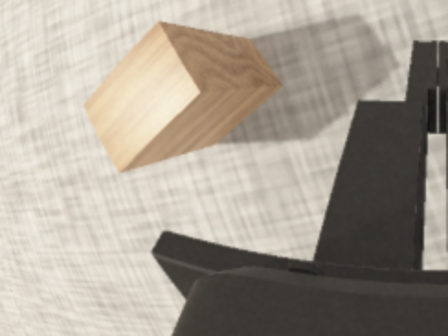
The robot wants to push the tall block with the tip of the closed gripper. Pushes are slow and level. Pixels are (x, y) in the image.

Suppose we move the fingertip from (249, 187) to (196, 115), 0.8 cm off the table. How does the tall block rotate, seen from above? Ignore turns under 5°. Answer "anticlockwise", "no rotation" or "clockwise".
clockwise
